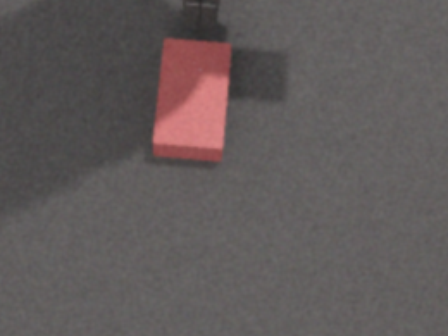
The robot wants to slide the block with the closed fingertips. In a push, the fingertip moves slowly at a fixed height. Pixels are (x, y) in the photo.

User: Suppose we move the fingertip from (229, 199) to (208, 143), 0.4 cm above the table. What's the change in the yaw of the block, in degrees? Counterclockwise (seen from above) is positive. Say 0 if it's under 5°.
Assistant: 0
